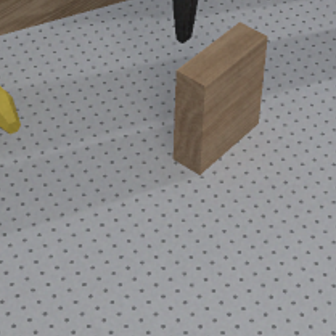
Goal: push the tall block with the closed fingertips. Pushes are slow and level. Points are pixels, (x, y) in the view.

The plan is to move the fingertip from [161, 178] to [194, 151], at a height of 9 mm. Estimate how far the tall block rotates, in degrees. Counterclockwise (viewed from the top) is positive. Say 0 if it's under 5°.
0
